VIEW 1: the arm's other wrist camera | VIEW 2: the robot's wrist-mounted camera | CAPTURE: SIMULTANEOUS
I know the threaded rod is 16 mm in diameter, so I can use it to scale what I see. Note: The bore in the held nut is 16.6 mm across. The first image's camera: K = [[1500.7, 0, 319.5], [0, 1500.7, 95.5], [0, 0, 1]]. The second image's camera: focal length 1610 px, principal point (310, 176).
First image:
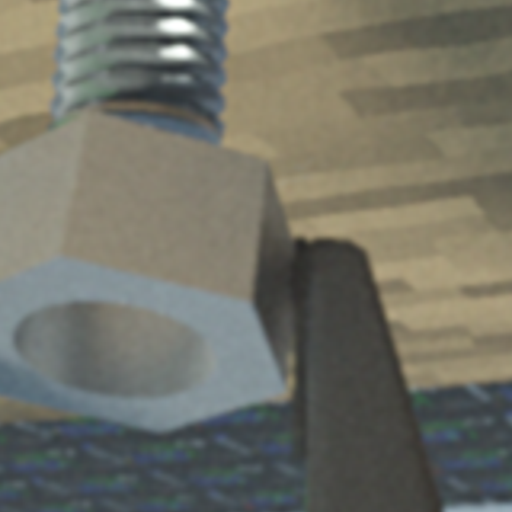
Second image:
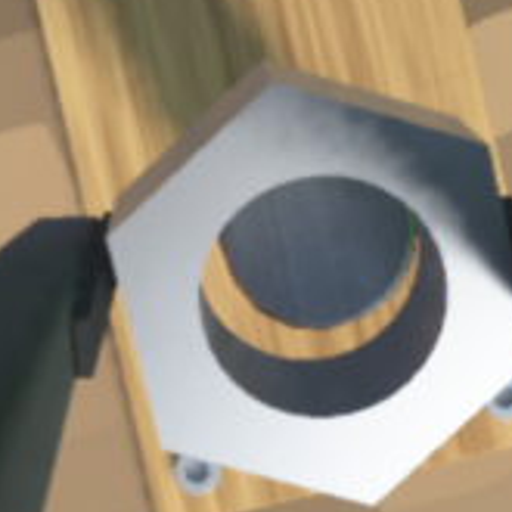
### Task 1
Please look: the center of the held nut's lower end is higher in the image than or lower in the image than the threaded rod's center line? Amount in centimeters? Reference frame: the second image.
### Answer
lower, 0.2 cm

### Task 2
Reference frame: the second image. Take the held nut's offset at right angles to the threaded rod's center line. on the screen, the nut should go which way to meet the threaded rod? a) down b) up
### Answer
b

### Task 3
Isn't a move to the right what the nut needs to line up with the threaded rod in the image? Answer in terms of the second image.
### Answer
Yes

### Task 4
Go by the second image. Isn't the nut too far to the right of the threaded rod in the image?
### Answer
No

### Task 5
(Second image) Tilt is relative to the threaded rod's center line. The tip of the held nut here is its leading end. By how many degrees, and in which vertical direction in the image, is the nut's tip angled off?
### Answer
13° up

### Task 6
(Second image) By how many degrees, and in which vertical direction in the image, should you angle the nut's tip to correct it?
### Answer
13° down

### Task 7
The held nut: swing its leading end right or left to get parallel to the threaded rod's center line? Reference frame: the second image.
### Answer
right

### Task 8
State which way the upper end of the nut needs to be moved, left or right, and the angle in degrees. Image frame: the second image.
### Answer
Left, 5 degrees
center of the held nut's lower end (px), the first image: (139, 211)
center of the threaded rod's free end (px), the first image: (136, 147)
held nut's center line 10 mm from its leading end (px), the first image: (121, 313)
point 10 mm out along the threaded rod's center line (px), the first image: (129, 254)
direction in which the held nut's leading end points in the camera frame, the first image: [0.07, -0.79, 0.61]
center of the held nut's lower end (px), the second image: (308, 251)
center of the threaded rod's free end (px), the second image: (317, 230)
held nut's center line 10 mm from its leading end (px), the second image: (319, 285)
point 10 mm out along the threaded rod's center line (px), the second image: (317, 228)
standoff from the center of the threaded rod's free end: 0.7 cm
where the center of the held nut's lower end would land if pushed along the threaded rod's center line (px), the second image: (308, 251)
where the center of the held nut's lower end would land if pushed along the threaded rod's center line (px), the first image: (143, 140)

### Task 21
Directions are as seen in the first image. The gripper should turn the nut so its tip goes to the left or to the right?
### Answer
So the tip goes to the left.

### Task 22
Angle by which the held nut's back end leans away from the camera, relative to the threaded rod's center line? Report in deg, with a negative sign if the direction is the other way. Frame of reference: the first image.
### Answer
-13

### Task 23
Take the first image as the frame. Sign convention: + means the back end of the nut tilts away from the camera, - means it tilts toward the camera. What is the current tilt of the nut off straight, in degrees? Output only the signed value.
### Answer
-13
